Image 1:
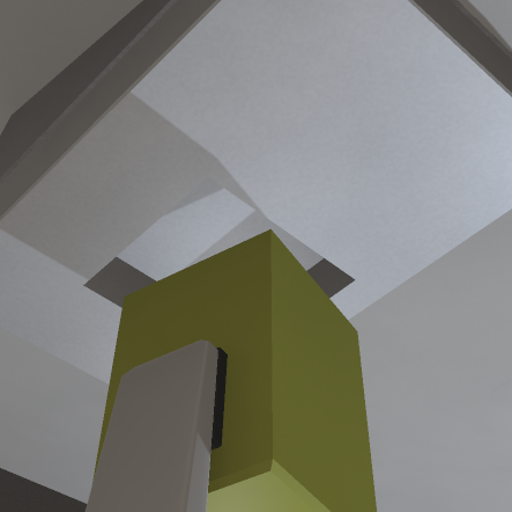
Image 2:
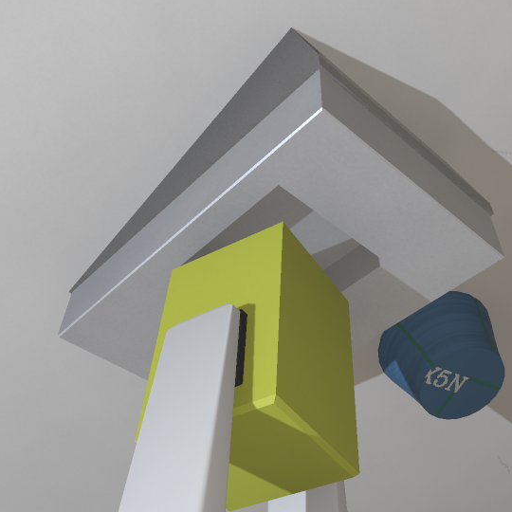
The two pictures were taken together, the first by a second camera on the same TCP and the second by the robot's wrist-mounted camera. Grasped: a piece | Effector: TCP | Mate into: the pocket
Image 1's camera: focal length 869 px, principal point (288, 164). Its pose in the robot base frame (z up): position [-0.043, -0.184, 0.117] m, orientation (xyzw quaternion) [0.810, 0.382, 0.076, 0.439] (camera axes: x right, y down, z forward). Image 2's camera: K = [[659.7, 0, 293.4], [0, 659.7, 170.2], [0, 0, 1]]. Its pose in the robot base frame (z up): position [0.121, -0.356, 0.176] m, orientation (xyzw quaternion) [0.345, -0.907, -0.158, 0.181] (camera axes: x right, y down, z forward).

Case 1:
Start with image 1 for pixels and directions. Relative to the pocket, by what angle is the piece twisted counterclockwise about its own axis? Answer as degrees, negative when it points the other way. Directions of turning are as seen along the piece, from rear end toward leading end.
-15
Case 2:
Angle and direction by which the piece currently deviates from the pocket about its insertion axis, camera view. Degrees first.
15° clockwise
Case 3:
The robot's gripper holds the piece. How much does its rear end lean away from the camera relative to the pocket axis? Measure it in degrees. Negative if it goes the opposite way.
0
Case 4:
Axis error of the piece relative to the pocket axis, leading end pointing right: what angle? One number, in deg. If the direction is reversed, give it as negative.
-1
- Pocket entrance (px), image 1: (219, 282)
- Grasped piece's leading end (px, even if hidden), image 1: (243, 310)
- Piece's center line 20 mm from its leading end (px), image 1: (241, 400)
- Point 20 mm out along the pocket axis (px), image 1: (212, 366)
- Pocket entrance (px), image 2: (282, 264)
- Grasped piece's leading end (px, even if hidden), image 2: (262, 283)
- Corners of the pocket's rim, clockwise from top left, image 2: (179, 266), (278, 184), (385, 262), (285, 329)
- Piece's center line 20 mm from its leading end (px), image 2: (257, 350)
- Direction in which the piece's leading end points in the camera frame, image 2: [0.02, -0.62, 0.79]
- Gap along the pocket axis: 7 mm
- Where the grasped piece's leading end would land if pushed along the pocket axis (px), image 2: (263, 263)
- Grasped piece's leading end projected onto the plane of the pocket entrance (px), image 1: (244, 284)
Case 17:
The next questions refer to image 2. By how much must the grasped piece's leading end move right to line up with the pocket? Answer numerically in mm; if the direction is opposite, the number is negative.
5
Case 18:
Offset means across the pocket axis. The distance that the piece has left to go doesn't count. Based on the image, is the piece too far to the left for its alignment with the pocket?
Yes
